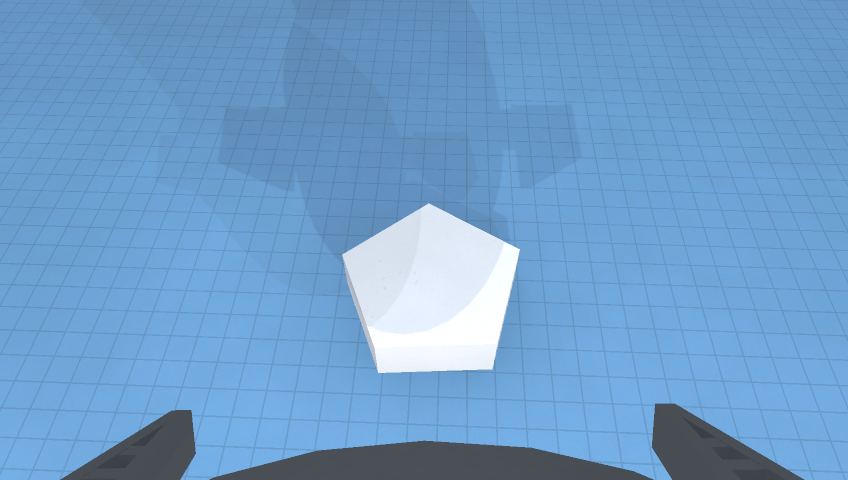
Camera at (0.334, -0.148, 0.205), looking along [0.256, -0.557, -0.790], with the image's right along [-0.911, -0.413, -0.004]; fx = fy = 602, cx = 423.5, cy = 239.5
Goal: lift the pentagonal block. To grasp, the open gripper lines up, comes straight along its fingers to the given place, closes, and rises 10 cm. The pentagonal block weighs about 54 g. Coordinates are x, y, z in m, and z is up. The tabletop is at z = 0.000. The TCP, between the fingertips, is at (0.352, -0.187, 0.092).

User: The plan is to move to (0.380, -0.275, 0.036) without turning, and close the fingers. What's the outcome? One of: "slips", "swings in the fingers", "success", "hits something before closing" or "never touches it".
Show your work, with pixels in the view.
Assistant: Open fingertips: (332, 235) and (578, 231)
Their height above the table: 0.036 m
Way in: clear.
Between the pads: nothing. They close 0.017 m to the side of it.
Answer: never touches it
